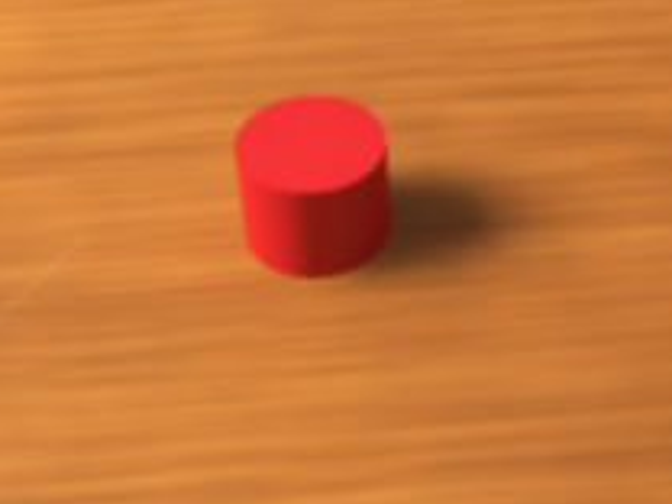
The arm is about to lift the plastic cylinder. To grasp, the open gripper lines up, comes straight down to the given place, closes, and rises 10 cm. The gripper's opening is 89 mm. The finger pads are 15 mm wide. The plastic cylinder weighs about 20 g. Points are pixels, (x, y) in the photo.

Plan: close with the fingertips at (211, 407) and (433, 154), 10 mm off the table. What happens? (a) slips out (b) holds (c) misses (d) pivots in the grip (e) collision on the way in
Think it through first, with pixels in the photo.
Way in: clear.
The fingers overlap it by 16 mm from their tips.
They meet a corner or a slope.
That's too steep for friction to hold.
Answer: a
